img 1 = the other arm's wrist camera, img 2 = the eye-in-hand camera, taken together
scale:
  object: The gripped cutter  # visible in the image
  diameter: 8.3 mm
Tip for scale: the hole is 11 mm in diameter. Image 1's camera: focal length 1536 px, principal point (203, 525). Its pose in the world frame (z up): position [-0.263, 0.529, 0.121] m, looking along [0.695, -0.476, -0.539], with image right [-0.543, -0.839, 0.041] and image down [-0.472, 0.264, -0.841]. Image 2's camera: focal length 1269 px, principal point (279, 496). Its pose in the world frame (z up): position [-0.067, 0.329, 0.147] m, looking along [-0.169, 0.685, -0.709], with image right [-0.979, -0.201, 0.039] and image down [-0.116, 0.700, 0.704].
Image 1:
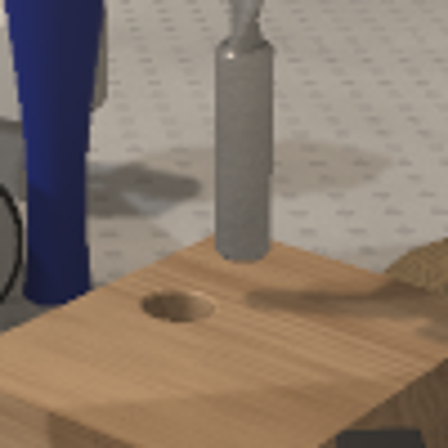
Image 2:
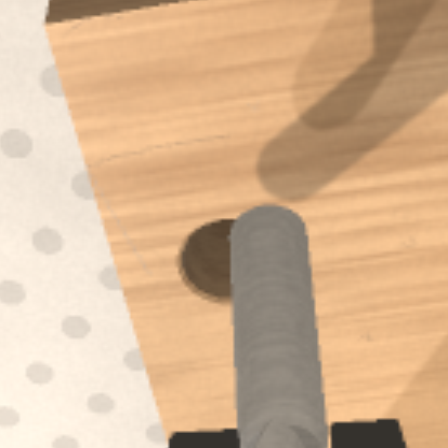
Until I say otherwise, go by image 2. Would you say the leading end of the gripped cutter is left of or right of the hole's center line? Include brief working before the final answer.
Leading end at (268, 231), hole at (229, 262)
Gap along the axis ≈ 7.5 mm
Pushed straight in, it lands at (266, 194)
Its miss has a component of 39.3 px right
Scale that way ≈ 8.8 px/mm
Offset = 39.3 / 8.8 = 4.5 mm
Answer: Right
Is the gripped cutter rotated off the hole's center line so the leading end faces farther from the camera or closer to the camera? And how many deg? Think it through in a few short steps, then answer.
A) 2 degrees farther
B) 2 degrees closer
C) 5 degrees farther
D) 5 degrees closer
If it were straight, the gripped cutter would be seen about 33° from end-on
It's seen about 38° from end-on
Its rear end leans 38 - 33 = 5° farther from the camera, so its leading end points closer to the camera
Answer: D
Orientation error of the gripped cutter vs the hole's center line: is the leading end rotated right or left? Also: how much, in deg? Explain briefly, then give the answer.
Leading end at (268, 231)
20 mm back along its center line: (277, 359)
If it were straight, that would be at (275, 347)
The difference has a component of 1.9 px right
At about 10.38 px/mm, that's 1.9 / 10.38 = 0.2 mm
Its rear end leans asin(0.2 / 20) = 1° that way, so its leading end points left
Answer: 1 degree left
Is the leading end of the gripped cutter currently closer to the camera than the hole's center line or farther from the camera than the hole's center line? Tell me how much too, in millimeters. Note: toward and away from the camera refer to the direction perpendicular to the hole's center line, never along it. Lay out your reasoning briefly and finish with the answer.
Image 2: leading end at (268, 231), hole at (229, 262)
Image 1: leading end at (243, 253), hole at (179, 305)
Let g be the gap along the axis, d the offset away from image 2's camera, and s the offset to the right in image 2
s ≈ 4.5 mm
In image 2 it looks -3.2 mm out along the axis: 0.56 g + 0.83 d - 0.02 s = -3.2
In image 1 it looks 8.1 mm out along the axis: 0.91 g - 0.3 d - 0.29 s = 8.1
Solving: g = 7.4 mm, d = -8.8 mm
Answer: 8.8 mm closer
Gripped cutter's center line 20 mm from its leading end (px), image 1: (244, 126)
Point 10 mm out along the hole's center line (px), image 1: (181, 243)
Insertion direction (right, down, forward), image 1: [-0.04, 0.84, 0.54]
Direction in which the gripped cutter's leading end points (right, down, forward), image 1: [0.01, 0.81, 0.59]
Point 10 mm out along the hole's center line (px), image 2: (230, 313)
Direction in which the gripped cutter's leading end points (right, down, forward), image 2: [-0.05, -0.76, 0.65]
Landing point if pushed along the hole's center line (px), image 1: (240, 298)
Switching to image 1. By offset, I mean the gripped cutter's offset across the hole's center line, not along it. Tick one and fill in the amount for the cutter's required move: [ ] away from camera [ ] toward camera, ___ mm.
Toward camera, 3.4 mm
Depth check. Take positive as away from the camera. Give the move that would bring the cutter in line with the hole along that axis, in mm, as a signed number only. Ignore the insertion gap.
-3.4
